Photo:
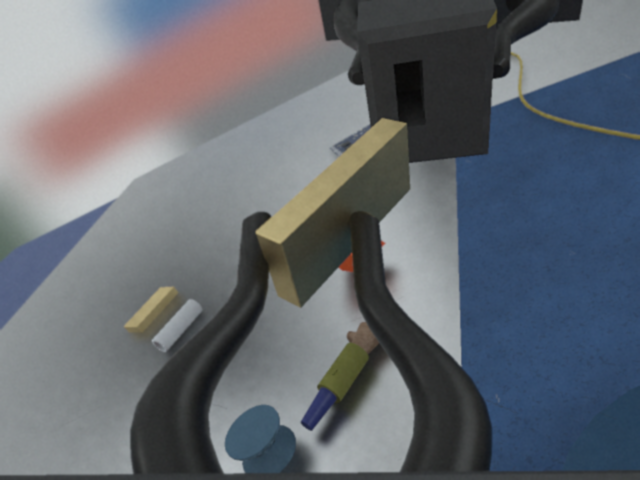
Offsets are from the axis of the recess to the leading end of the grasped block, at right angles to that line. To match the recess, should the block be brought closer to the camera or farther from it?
Closer

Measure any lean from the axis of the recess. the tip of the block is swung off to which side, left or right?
right

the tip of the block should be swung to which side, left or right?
left

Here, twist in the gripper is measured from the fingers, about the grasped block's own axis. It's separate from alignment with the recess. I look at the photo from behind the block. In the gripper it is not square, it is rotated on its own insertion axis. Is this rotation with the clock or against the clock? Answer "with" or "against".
against

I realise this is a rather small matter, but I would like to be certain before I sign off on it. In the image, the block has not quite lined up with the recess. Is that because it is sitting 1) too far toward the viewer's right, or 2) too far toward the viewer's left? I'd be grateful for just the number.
2

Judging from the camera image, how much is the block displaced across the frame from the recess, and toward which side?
4.5 mm toward the left

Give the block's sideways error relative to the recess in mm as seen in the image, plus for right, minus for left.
-4.5 mm
